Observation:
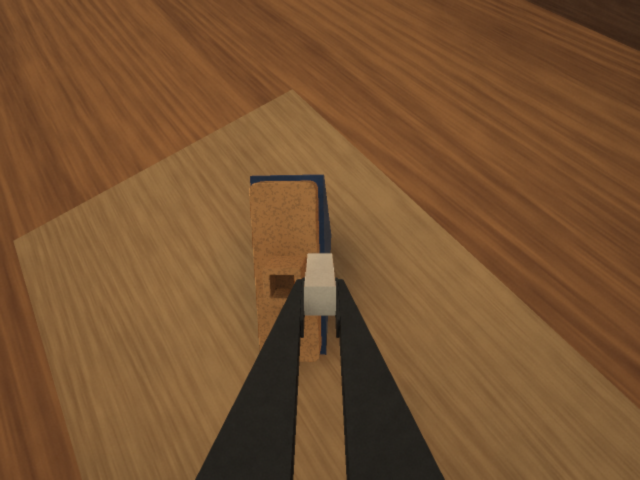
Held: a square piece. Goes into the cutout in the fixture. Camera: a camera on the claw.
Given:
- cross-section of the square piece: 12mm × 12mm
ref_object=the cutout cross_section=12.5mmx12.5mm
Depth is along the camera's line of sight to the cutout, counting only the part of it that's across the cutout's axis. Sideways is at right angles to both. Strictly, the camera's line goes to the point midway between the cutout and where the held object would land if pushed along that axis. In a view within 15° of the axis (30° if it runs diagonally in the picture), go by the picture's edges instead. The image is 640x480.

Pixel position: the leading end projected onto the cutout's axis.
[281, 287]
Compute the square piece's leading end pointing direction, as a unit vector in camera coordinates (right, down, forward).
[0.00, -0.26, 0.97]
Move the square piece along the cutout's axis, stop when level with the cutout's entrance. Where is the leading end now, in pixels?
[320, 264]
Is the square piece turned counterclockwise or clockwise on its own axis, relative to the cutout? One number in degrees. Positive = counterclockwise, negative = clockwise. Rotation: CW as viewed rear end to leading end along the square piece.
-1
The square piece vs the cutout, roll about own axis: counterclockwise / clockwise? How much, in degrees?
1° clockwise
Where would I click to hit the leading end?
[319, 264]
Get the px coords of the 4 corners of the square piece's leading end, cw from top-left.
[307, 253], [332, 253], [332, 276], [307, 276]
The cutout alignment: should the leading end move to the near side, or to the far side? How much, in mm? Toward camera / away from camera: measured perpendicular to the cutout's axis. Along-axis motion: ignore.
19 mm to the far side
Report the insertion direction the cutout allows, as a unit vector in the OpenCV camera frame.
[0.10, -0.23, 0.97]
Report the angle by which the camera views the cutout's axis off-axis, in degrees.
24
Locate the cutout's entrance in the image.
[281, 286]
